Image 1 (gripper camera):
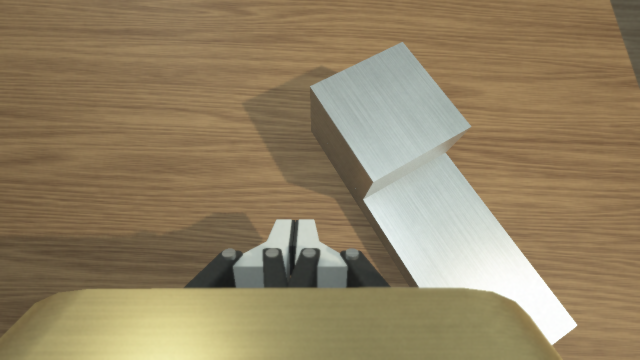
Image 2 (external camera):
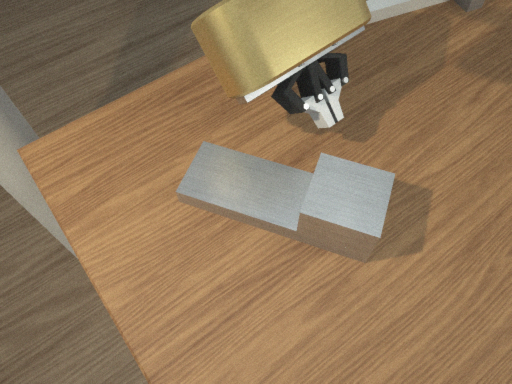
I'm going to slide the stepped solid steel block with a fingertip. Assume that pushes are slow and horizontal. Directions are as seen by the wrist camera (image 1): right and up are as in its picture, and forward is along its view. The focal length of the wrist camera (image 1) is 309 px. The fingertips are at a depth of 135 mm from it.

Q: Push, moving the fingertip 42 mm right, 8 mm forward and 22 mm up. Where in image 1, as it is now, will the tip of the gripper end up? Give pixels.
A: [387, 185]

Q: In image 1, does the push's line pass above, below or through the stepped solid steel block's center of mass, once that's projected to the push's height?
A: Through it

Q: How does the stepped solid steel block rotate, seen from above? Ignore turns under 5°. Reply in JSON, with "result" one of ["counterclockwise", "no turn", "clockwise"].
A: {"result": "no turn"}

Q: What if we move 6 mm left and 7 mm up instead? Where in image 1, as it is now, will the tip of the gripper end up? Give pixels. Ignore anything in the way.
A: [280, 219]

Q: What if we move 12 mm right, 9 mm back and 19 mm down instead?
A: [323, 285]

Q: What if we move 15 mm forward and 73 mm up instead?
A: [298, 79]
